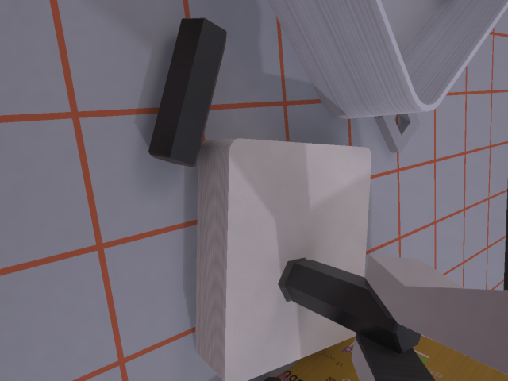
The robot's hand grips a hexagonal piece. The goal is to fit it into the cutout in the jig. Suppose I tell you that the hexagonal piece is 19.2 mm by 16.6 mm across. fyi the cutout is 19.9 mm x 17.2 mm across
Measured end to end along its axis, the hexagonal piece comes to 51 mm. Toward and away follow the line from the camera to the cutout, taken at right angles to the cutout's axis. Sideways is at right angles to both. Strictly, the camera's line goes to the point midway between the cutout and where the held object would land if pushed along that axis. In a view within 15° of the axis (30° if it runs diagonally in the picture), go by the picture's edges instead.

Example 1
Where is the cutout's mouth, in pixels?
(296, 279)
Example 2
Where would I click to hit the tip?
(300, 279)
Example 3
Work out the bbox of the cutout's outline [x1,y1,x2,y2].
[279, 258, 312, 300]
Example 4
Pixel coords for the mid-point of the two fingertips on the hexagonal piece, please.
(384, 310)
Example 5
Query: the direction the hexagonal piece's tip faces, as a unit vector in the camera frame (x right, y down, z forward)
[-0.59, -0.10, 0.80]
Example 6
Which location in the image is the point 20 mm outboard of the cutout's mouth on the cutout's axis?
(332, 294)
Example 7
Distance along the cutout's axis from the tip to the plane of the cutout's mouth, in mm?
1.1 mm
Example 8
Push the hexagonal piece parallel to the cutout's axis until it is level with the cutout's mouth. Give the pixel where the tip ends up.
(298, 278)
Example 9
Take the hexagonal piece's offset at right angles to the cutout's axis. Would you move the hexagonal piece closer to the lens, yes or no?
Yes
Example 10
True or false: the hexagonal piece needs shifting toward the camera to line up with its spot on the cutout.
True
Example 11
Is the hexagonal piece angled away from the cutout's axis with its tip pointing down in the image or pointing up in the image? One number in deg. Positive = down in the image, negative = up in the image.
0.0
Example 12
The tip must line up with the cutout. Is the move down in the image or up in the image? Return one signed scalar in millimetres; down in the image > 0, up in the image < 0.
+0.7
